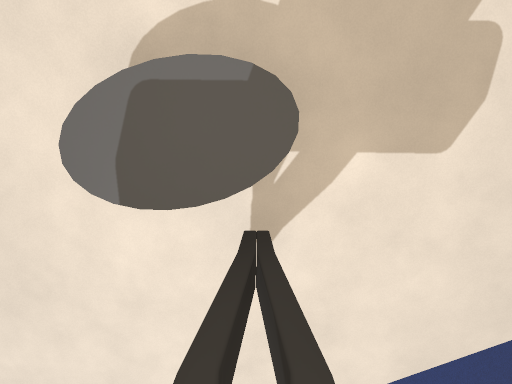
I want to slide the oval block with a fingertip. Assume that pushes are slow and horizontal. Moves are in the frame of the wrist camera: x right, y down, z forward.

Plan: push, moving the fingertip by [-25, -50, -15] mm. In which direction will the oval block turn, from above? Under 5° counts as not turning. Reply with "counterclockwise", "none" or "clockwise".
none
